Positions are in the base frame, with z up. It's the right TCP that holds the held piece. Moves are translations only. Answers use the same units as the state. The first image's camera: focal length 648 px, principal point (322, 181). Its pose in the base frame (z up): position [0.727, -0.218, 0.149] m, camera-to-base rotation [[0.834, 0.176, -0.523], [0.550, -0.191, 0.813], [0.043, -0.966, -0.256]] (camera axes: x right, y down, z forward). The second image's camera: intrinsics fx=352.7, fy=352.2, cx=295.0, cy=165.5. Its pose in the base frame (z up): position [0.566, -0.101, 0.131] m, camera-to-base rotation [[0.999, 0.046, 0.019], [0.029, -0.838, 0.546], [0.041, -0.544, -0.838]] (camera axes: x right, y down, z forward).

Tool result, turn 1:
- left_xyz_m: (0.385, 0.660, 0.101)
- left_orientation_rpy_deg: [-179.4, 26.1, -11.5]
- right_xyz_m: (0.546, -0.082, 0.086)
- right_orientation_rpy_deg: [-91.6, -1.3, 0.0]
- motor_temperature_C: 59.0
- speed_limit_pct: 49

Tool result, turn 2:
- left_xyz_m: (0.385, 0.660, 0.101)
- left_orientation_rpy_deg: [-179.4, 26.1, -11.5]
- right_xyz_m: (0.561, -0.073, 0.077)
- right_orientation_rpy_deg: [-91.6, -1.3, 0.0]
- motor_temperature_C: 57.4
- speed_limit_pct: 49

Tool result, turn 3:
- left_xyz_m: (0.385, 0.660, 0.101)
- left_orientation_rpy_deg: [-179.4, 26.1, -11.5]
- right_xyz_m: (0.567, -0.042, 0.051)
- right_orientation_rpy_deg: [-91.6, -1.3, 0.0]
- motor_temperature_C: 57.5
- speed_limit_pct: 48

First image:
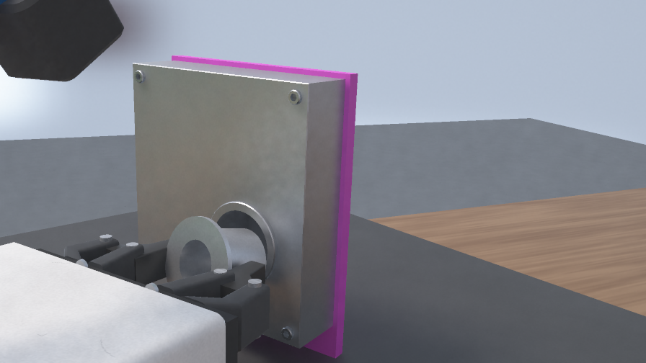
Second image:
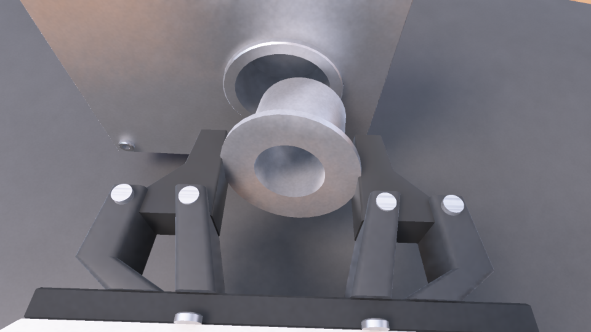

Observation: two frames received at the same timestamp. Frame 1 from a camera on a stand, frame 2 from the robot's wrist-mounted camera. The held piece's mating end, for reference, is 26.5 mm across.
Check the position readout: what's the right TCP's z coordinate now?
0.051 m
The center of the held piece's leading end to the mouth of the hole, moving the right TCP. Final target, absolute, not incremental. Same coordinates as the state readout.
(0.561, -0.037, 0.055)
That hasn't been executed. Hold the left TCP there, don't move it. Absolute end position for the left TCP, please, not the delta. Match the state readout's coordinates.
(0.385, 0.660, 0.101)
